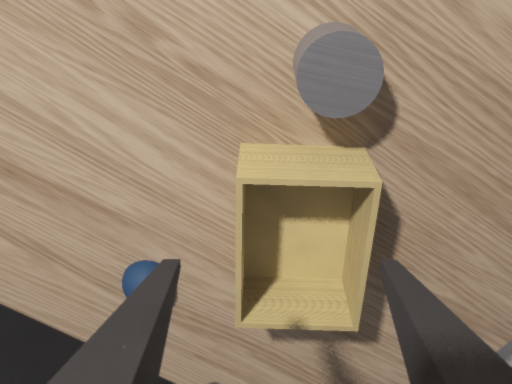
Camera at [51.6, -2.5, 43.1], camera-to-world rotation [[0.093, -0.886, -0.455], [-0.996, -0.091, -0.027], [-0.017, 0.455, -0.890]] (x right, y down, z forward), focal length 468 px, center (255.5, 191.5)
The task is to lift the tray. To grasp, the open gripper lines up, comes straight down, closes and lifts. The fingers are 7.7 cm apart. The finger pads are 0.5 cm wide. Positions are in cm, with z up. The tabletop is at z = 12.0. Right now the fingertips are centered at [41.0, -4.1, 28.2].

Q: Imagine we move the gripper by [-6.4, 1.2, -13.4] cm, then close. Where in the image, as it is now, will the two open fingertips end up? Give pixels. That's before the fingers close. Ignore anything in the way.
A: [192, 223] and [301, 224]

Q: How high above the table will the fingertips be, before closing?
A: 2.8 cm

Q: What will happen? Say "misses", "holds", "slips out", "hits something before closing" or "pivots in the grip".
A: holds
